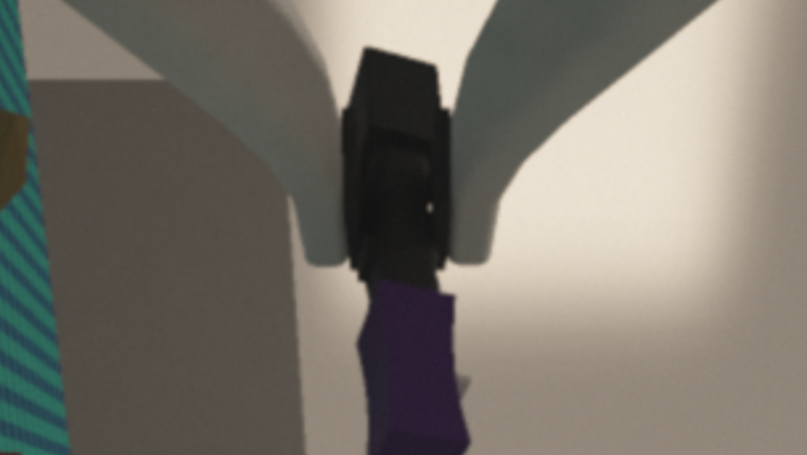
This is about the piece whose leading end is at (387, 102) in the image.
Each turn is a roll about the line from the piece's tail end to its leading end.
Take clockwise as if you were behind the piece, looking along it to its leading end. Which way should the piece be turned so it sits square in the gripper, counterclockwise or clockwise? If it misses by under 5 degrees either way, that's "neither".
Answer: counterclockwise
